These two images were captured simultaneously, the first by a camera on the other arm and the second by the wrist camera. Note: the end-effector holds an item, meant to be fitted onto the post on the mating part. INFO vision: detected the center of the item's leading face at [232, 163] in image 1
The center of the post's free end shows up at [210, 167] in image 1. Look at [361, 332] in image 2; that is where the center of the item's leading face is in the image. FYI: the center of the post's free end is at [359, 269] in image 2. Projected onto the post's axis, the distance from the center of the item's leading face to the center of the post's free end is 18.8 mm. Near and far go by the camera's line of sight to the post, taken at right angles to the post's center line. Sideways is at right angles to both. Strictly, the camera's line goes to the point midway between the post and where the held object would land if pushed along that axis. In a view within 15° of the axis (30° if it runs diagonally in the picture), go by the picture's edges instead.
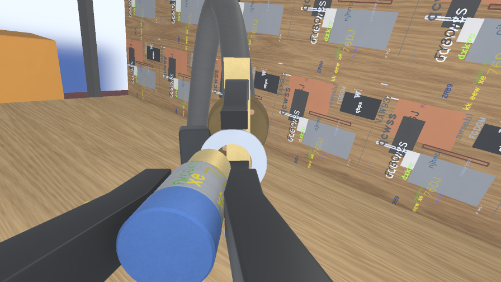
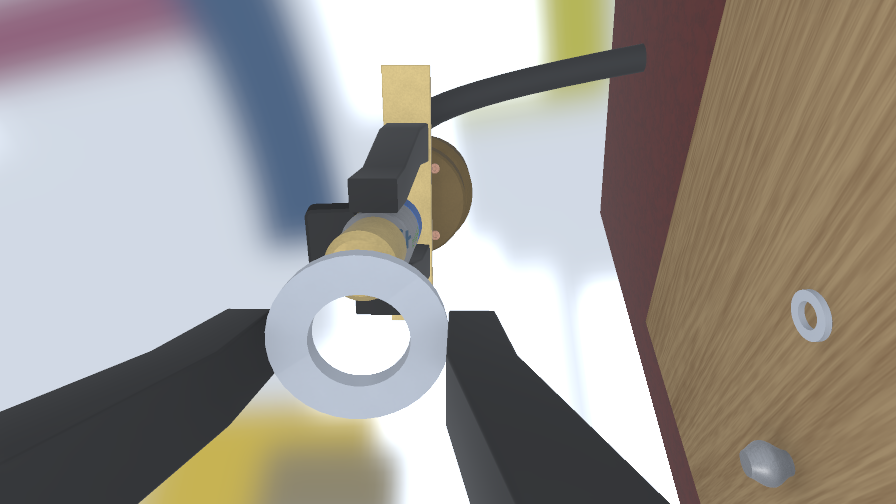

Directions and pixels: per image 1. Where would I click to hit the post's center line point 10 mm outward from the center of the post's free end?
[214, 160]
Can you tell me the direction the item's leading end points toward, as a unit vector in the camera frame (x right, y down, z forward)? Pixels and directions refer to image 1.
[-0.01, 0.15, -0.99]
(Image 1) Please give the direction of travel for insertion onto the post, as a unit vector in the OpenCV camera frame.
[0.00, 0.25, -0.97]
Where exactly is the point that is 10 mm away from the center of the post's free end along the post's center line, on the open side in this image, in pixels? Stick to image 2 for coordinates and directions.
[349, 282]
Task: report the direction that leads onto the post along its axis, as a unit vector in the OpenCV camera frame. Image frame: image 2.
[0.01, -0.28, 0.96]
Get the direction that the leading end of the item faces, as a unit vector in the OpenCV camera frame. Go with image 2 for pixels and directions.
[-0.10, -0.29, 0.95]
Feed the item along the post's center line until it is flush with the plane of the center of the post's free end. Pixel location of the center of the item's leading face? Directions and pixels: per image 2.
[378, 299]
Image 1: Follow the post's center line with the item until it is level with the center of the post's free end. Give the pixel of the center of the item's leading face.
[228, 176]
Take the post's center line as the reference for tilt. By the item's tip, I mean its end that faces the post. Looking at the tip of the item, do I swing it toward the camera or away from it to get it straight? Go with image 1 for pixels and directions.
Away
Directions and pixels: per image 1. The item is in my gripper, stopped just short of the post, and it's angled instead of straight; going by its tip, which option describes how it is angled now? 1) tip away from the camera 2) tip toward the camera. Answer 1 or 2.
2
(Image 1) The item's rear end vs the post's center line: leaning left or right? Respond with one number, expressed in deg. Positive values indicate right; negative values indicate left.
+3
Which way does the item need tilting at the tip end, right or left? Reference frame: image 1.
Right
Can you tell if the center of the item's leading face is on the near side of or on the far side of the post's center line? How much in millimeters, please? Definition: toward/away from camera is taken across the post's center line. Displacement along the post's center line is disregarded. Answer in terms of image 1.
1 mm to the far side
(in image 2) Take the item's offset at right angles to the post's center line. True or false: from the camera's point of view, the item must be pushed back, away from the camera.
False
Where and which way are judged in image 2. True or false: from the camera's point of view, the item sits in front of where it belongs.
False
